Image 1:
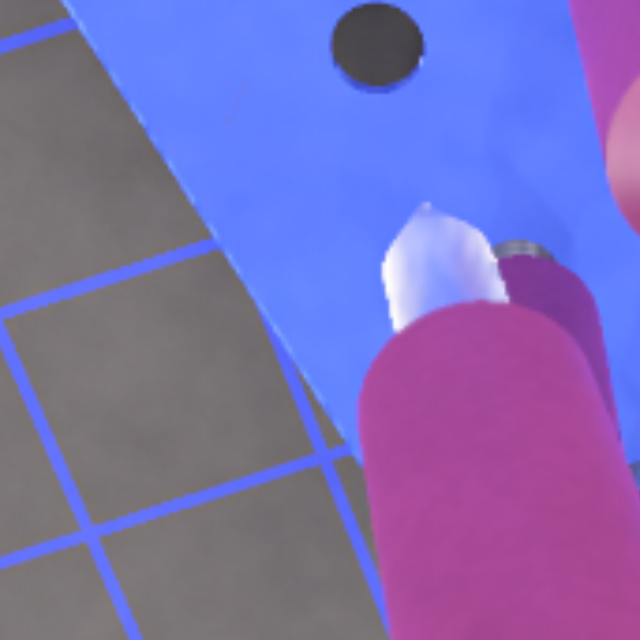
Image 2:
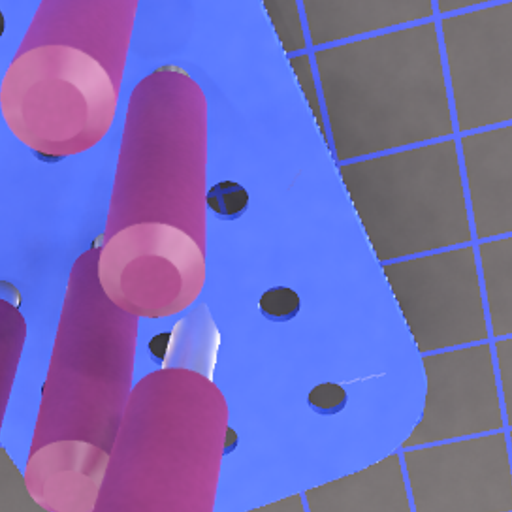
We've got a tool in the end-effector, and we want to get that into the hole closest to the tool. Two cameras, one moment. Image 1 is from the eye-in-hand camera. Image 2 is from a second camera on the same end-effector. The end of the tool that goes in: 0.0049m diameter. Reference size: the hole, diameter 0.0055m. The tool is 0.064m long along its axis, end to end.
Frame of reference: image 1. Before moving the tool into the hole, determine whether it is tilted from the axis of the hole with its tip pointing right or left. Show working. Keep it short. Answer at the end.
Tip at [423, 211]
30 mm back along its center line: [505, 513]
If it were straight, that would be at [416, 484]
The difference has a component of 88.3 px right
At about 28.94 px/mm, that's 88.3 / 28.94 = 3.1 mm
Its back end leans asin(3.1 / 30) = 6° that way, so its tip points left
=> left

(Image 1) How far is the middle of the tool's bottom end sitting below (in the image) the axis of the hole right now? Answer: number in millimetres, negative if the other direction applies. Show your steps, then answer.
Tip at [423, 211], hole at [376, 48]
Gap along the axis ≈ 28.8 mm
Pushed straight in, it lands at [427, 56]
Its miss has a component of 9.8 px down in the image
Scale that way ≈ 16.58 px/mm
Offset = 9.8 / 16.58 = 0.6 mm
=> 0.6

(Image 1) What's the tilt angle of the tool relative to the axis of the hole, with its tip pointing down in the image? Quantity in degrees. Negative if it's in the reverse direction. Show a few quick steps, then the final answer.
Tip at [423, 211]
30 mm back along its center line: [505, 513]
If it were straight, that would be at [416, 484]
The difference has a component of 34.8 px down in the image
At about 26.28 px/mm, that's 34.8 / 26.28 = 1.3 mm
Its back end leans asin(1.3 / 30) = 2° that way, so its tip points up in the image
=> -2
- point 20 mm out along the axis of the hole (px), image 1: [365, 146]
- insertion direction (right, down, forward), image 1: [-0.09, -0.30, 0.95]
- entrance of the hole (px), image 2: [227, 200]
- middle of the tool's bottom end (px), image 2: [203, 305]
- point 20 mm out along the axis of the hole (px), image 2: [229, 273]
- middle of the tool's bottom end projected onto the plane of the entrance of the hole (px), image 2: [204, 195]
